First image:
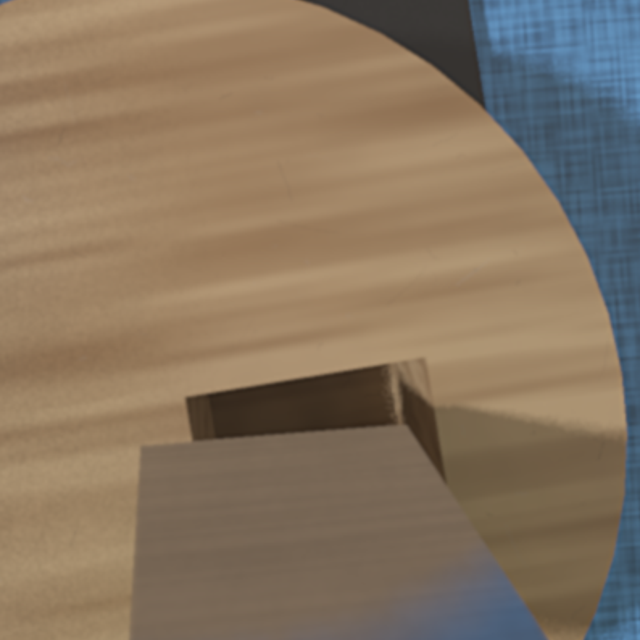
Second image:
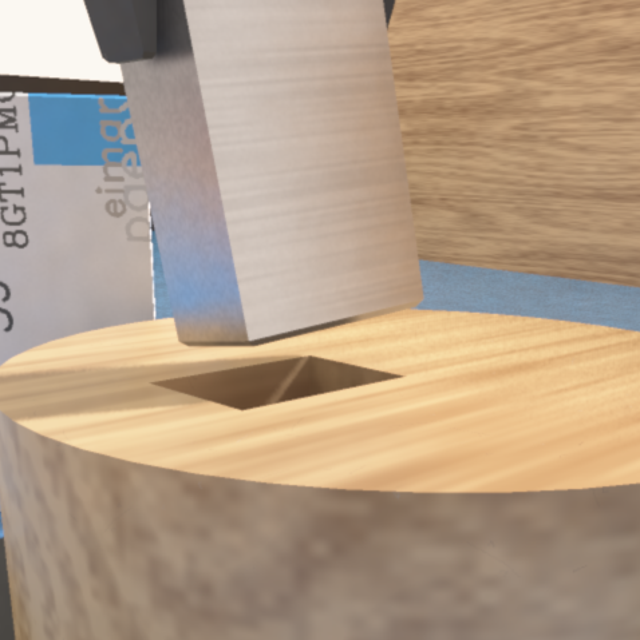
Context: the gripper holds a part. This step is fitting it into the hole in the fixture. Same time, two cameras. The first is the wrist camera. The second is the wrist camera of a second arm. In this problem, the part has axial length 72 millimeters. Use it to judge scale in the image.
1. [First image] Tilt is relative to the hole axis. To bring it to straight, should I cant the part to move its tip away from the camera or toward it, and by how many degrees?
Tip away from the camera, 10°

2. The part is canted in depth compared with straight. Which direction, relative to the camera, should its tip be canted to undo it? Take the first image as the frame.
Away from the camera

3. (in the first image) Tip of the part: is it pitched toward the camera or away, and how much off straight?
Toward, 10°

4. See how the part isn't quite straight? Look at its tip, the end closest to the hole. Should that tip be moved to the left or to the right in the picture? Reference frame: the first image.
Right

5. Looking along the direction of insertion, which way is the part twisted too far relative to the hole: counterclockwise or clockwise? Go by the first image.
clockwise

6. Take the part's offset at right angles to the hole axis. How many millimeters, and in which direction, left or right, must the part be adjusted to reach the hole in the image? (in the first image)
8 mm, right

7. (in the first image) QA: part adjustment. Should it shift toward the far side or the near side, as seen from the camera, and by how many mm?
Near side, 3 mm

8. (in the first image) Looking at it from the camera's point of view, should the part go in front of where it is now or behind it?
front
